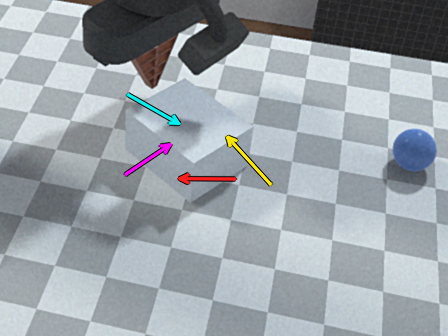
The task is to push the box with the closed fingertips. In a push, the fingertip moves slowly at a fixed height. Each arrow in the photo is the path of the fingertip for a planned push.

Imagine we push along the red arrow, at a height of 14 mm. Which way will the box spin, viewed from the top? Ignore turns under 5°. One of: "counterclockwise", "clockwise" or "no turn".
clockwise
